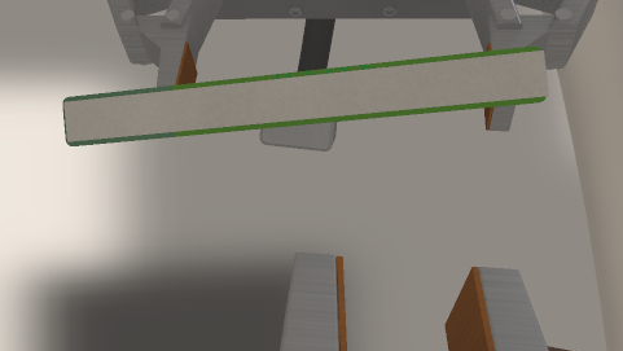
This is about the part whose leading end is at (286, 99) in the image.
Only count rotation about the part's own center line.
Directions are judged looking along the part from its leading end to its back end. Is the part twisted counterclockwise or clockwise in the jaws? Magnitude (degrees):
counterclockwise, 7 degrees
